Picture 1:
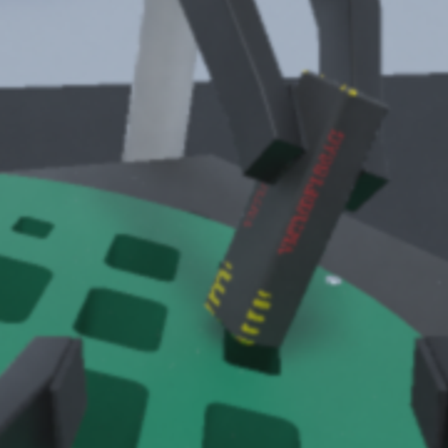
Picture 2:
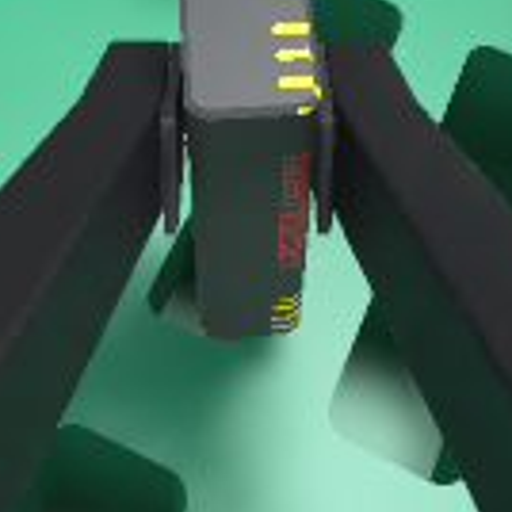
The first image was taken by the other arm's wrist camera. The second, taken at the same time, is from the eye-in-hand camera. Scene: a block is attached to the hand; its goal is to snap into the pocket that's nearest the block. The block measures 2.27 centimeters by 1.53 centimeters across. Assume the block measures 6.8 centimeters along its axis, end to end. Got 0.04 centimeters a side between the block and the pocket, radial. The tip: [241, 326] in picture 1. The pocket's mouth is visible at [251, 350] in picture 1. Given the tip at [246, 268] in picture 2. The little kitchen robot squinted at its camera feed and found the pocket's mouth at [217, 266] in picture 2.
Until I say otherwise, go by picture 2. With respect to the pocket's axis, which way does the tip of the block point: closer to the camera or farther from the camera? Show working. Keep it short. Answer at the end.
Tip at [246, 268]
50 mm back along its center line: [246, 107]
If it were straight, that would be at [301, 99]
The difference has a component of 22.2 px closer to the camera
At about 6.66 px/mm, that's 22.2 / 6.66 = 3.3 mm
Its rear end leans asin(3.3 / 50) = 4° that way, so its tip points farther from the camera
So: farther
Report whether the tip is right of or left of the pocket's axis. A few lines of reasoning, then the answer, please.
Tip at [246, 268], pocket at [217, 266]
Gap along the axis ≈ 5.7 mm
Pushed straight in, it lands at [241, 283]
Its miss has a component of 27.6 px right
Scale that way ≈ 6.23 px/mm
Offset = 27.6 / 6.23 = 4.4 mm
So: right
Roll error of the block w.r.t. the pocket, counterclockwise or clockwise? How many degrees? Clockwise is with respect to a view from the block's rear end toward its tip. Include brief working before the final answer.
Across its tip, its midline runs from [202, 271] to [289, 265]
Matched to the pocket, that would run from [206, 251] to [286, 285]
So it's rolled about 28° counterclockwise
So: counterclockwise, 28 degrees
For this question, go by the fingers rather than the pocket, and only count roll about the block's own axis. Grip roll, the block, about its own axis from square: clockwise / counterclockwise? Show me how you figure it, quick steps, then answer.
Across its tip, its midline runs from [202, 271] to [289, 265]
Square in the fingers, that would run from [202, 268] to [289, 268]
So it's rolled about 4° counterclockwise
So: counterclockwise
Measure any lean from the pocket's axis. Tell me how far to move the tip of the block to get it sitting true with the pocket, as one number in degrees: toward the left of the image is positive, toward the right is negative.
7°
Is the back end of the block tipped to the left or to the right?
left
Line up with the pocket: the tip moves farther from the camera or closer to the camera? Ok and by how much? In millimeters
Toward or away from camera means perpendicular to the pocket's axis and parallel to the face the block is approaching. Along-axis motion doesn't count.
farther, 1.5 mm
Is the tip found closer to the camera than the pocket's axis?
yes
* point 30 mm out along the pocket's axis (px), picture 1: [284, 250]
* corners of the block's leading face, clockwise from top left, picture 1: [204, 305], [244, 313], [280, 349], [238, 341]
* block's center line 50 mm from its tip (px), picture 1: [316, 154]
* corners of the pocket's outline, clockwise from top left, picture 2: [202, 187], [290, 228], [233, 352], [139, 307]
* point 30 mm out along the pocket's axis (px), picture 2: [243, 176]
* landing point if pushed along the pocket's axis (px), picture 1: [235, 345]
